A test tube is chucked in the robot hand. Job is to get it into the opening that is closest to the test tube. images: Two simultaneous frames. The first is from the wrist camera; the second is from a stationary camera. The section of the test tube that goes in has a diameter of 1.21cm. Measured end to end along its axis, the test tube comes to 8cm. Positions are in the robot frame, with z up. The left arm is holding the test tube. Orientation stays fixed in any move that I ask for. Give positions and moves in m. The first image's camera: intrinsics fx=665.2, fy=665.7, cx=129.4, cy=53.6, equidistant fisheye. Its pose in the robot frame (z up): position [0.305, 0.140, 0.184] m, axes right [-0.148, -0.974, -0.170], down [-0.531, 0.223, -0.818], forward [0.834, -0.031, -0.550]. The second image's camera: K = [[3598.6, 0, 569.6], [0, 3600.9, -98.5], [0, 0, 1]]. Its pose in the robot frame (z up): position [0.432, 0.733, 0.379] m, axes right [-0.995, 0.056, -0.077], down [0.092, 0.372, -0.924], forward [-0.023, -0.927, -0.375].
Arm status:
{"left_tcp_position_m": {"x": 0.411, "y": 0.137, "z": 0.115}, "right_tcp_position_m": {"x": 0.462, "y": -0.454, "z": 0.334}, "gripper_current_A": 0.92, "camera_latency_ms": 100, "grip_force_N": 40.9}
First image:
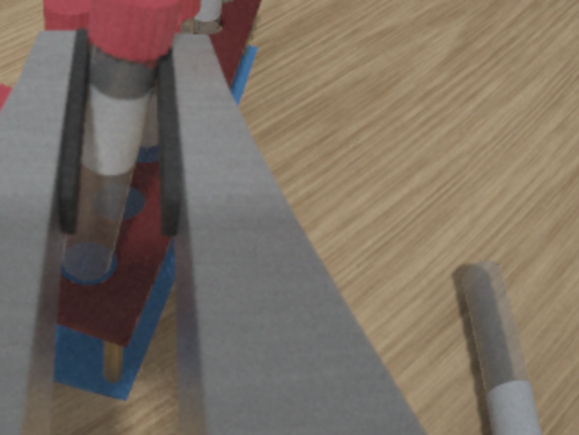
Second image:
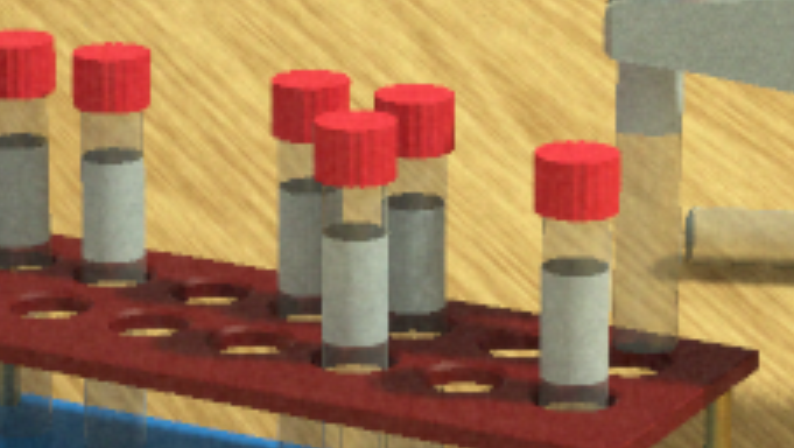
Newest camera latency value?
100 ms

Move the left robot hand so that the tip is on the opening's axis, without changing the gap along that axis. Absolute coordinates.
{"x": 0.414, "y": 0.136, "z": 0.115}
